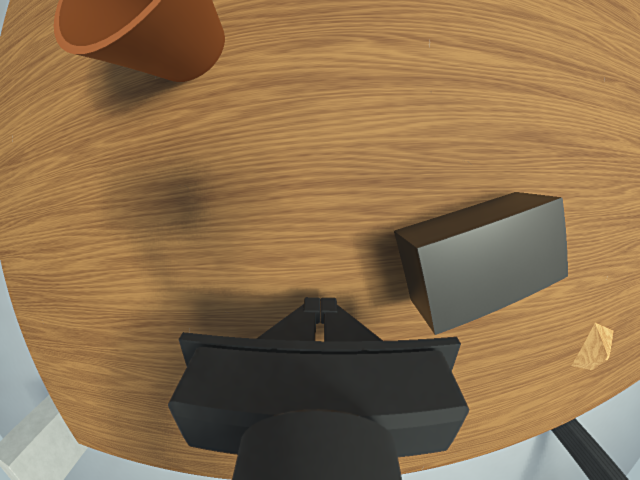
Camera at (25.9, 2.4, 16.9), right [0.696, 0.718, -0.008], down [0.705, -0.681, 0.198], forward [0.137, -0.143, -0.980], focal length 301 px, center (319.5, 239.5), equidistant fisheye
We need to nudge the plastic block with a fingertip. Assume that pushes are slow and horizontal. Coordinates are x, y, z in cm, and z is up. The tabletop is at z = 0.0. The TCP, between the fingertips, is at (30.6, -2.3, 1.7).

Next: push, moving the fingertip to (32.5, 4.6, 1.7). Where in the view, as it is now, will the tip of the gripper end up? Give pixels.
(436, 240)

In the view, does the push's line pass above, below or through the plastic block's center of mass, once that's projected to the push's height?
Above it

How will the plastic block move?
It slides, and turns clockwise by about 10° (seen from above).
